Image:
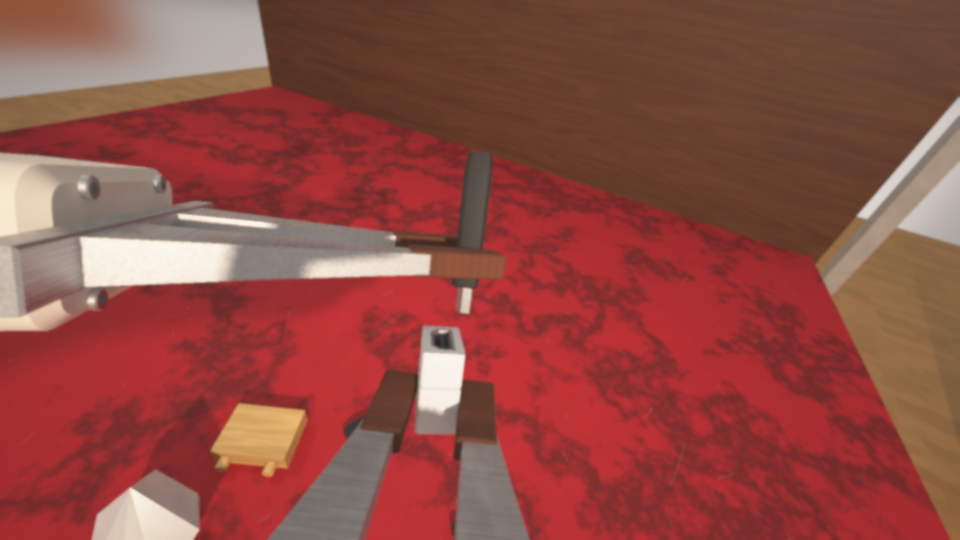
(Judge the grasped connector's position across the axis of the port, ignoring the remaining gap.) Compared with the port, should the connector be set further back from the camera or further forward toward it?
Further forward
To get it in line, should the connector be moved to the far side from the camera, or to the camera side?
To the camera side, 16.3 mm.
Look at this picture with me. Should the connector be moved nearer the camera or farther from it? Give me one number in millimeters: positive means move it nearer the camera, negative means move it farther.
+16.3 mm
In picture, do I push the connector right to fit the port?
No
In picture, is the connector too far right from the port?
Yes
